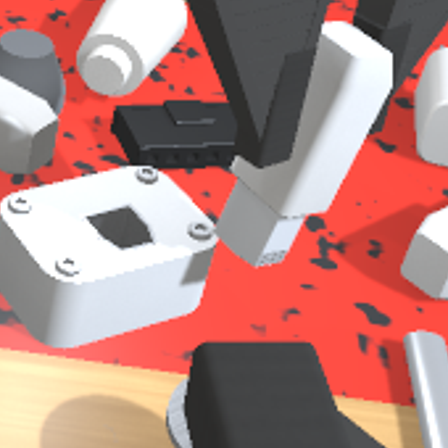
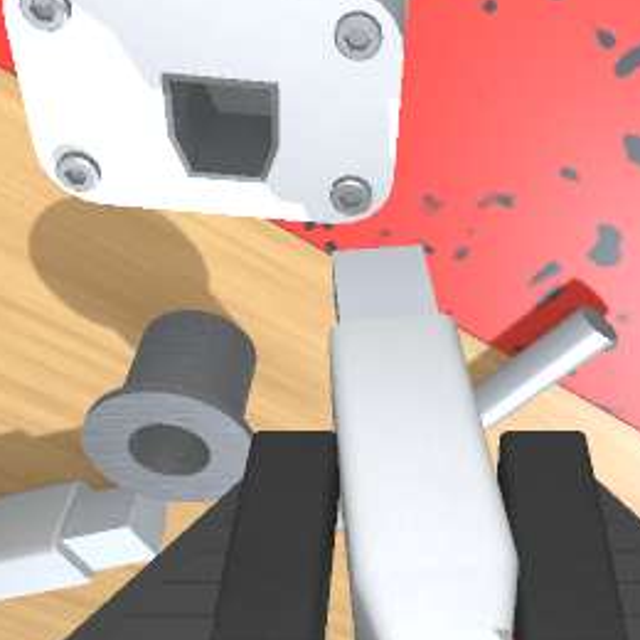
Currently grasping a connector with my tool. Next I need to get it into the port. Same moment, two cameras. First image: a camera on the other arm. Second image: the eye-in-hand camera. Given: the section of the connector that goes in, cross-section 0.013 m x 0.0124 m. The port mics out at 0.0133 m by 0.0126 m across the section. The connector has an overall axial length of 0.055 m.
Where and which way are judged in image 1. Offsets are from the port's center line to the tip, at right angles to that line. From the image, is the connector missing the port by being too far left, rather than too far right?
No
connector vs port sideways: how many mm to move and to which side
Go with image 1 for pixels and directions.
29.1 mm, left
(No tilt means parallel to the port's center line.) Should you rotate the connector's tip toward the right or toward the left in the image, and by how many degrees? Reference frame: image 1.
Toward the right, 8°
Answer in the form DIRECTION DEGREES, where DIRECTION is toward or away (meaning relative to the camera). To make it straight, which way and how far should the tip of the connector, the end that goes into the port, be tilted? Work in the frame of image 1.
away 7
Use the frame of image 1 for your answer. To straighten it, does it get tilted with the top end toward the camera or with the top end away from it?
Top toward
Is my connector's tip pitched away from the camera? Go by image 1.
No.
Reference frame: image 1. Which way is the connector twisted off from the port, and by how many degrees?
Counterclockwise, 3°
